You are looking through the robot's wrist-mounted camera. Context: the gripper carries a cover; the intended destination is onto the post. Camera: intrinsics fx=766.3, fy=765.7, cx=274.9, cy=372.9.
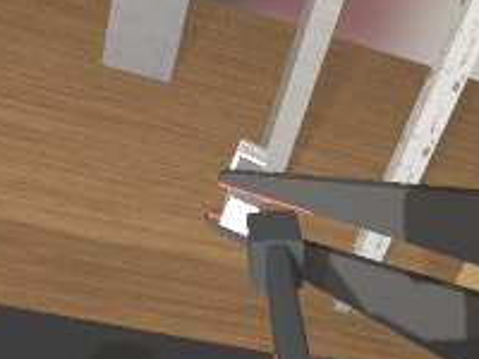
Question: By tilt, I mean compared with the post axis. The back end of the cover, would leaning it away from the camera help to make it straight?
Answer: No

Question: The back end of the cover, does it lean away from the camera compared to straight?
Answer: Yes

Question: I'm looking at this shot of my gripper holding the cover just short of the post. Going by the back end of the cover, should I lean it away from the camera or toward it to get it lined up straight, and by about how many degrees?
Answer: Toward the camera, 5.0°

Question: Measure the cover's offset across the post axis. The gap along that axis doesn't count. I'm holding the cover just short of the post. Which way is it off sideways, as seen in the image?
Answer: Right.

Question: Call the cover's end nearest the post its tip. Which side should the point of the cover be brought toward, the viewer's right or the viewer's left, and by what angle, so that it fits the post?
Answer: The viewer's right, 4.4°

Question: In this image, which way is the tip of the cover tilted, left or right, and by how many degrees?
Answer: Left, 4.4 degrees

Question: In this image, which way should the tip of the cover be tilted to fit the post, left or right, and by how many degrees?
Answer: Right, 4.4 degrees

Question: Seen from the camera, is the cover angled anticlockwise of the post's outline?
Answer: Yes
